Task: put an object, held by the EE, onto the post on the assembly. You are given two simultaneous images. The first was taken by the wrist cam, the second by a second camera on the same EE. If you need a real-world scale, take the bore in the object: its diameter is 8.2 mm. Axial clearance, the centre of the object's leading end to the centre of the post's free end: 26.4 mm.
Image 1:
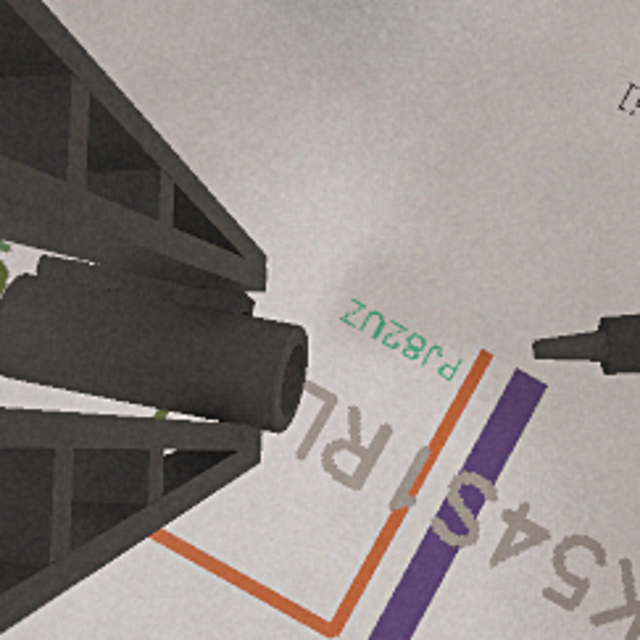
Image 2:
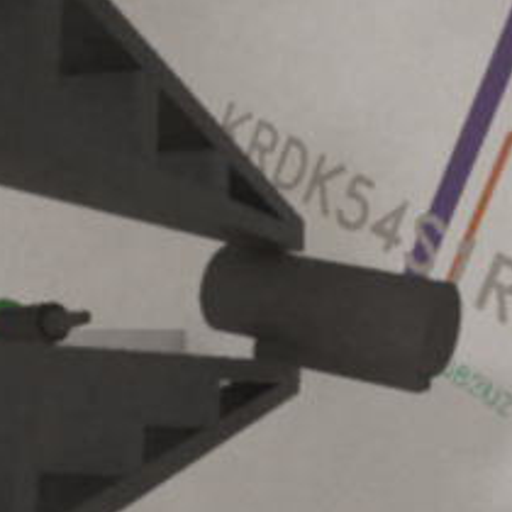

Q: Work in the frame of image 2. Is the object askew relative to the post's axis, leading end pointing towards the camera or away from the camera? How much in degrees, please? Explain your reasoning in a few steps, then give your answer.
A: If it were straight, the object would be seen about 45° from end-on
It's seen about 57° from end-on
Its back end leans 57 - 45 = 12° away from the camera, so its leading end points towards the camera
Final answer: Towards, 12°
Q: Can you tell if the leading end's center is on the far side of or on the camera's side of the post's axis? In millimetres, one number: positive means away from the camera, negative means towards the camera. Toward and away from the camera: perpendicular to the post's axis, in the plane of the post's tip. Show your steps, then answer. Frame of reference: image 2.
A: Image 2: leading end at [224, 286], post at [86, 317]
Image 1: leading end at [292, 379], post at [534, 349]
Let g be the gap along the axis, d the offset away from image 2's camera, and s the offset downward in image 2
s ≈ -1.2 mm
In image 2 it looks 18.4 mm out along the axis: 0.61 g + 0.79 d = 18.4
In image 1 it looks 26.4 mm out along the axis: 0.98 g + 0.17 d + 0.04 s = 26.4
Solving: g = 26.5 mm, d = 2.8 mm
Final answer: 2.8
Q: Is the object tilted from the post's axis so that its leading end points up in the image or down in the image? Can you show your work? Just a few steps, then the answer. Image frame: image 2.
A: Leading end at [224, 286]
30 mm back along its center line: [423, 325]
If it were straight, that would be at [399, 258]
The difference has a component of 71.3 px down in the image
At about 8.1 px/mm, that's 71.3 / 8.1 = 8.8 mm
Its back end leans asin(8.8 / 30) = 17° that way, so its leading end points up in the image
Final answer: Up
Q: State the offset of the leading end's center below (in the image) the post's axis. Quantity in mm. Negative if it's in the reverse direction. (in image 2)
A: -1.2
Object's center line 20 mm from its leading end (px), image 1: [121, 346]
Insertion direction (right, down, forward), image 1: [1.00, -0.05, 0.08]
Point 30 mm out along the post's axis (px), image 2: [229, 295]
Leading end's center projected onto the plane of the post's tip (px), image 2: [100, 306]
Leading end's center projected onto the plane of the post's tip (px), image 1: [531, 366]
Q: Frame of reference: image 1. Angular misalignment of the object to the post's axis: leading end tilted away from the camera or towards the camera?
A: Towards
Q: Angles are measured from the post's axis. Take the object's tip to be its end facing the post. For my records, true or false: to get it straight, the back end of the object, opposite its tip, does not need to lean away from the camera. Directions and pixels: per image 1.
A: True
